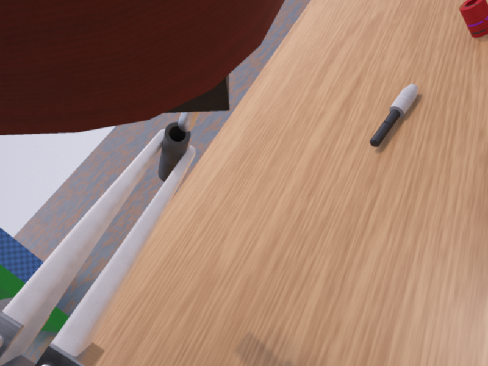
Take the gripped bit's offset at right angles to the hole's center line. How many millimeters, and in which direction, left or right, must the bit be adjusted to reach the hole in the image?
2.3 mm, left
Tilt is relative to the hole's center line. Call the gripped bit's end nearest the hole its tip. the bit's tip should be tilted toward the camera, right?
yes
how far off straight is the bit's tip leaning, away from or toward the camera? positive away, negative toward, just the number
+8°
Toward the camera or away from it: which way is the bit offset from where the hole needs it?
Away
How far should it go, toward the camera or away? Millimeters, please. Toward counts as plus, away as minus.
+1.9 mm
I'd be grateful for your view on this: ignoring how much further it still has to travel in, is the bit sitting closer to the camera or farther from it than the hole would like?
farther
